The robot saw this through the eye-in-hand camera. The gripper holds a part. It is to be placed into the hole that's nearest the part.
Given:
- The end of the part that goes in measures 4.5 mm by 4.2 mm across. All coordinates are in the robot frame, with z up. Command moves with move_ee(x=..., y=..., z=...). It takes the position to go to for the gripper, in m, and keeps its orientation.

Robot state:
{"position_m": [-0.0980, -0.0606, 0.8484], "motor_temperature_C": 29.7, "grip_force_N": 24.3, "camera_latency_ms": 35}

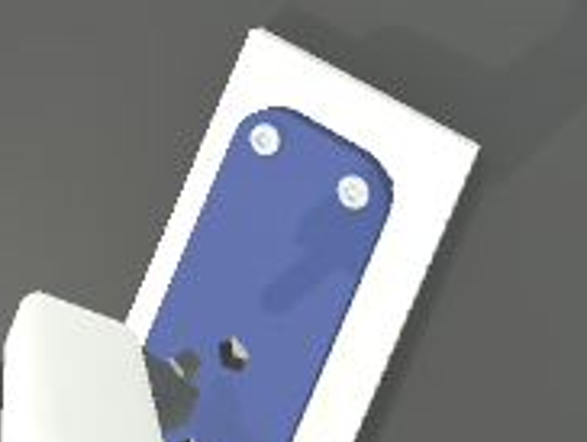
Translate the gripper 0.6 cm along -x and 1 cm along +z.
move_ee(x=-0.1040, y=-0.0606, z=0.8584)

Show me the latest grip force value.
24.3 N
